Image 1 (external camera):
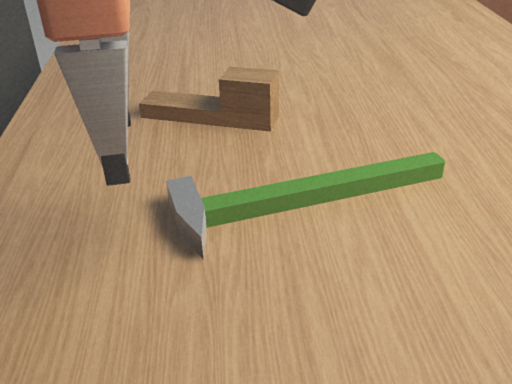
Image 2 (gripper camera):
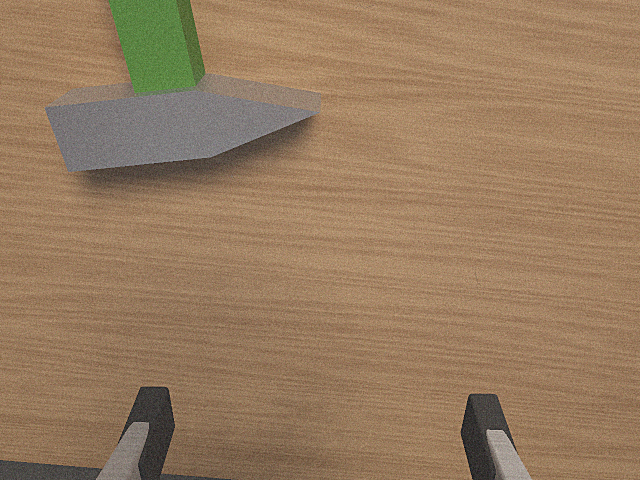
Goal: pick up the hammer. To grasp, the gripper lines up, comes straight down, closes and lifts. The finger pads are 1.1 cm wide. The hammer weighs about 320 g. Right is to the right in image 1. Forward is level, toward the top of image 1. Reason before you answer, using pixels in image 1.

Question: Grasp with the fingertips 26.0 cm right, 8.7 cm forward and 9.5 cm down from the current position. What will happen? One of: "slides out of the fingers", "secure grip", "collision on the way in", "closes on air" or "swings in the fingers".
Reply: Open fingertips: [438, 168] and [475, 211]
Their height above the table: 0.8 cm
Way in: a finger hits the hammer at [432, 161].
Answer: collision on the way in
